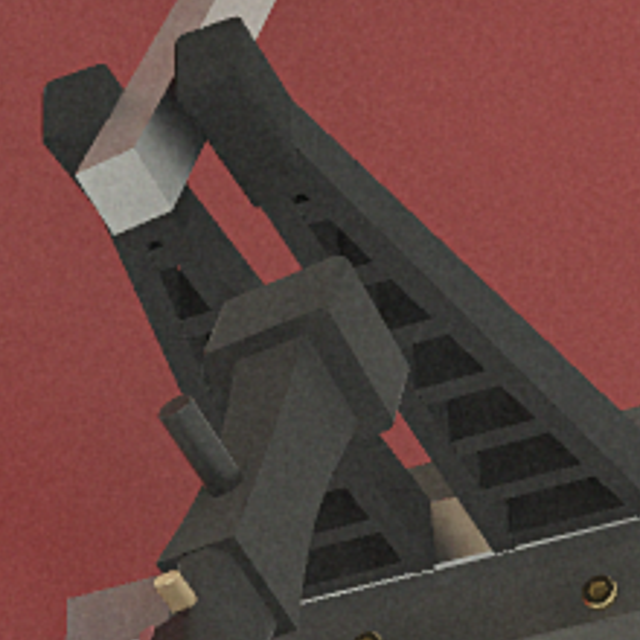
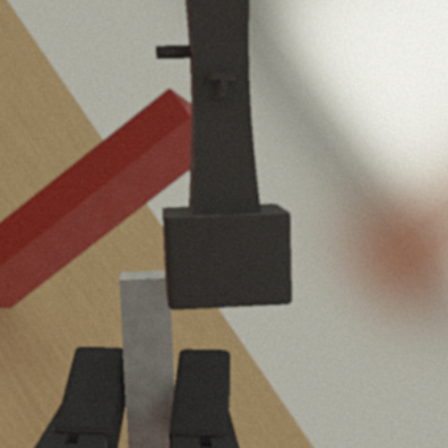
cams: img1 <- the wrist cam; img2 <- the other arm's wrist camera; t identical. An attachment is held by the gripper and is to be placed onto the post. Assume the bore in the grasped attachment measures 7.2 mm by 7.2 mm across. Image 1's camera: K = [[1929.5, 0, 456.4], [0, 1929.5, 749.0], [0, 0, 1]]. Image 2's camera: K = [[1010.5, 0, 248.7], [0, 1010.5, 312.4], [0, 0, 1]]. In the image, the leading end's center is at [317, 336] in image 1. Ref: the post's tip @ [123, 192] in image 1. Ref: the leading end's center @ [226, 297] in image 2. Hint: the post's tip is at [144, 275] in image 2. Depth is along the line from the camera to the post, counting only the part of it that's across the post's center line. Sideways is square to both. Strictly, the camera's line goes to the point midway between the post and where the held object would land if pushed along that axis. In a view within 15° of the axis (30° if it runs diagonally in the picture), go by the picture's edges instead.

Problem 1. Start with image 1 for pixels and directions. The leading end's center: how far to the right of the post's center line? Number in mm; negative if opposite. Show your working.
Leading end at [317, 336], post at [123, 192]
Gap along the axis ≈ 0.2 mm
Pushed straight on, it lands at [317, 335]
Its miss has a component of 234.7 px to the right
Scale that way ≈ 10.69 px/mm
Offset = 234.7 / 10.69 = 22.0 mm
Answer: 22.0
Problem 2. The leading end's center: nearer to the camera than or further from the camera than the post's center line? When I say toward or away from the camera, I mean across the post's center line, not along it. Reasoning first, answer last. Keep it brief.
Image 1: leading end at [317, 336], post at [123, 192]
Image 2: leading end at [226, 297], post at [144, 275]
Let g be the gap along the axis, d the offset away from image 1's camera, and s the offset to the right in image 1
s ≈ 22.0 mm
In image 1 it looks 2.3 mm out along the axis: 0.52 g + 0.85 d - 0.09 s = 2.3
In image 2 it looks -3.0 mm out along the axis: 0.99 g - 0.1 d - 0.12 s = -3.0
Solving: g = 0.1 mm, d = 5.0 mm
Answer: further
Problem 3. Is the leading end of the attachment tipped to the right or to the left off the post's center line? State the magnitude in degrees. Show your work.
Leading end at [317, 336]
30 mm back along its center line: [255, 516]
If it were straight, that would be at [255, 516]
The difference has a component of 0.7 px to the left
At about 11.68 px/mm, that's 0.7 / 11.68 = 0.1 mm
Its back end leans asin(0.1 / 30) = 0° that way
Answer: 0 degrees
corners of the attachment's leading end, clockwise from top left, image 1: [220, 302], [344, 250], [413, 369], [291, 416]
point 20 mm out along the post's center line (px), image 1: [65, 300]
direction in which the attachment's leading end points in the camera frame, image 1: [0.13, -0.67, 0.73]
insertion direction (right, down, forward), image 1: [0.13, -0.68, 0.73]
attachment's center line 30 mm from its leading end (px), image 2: [217, 33]
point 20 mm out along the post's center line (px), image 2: [137, 126]
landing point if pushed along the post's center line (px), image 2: [226, 298]
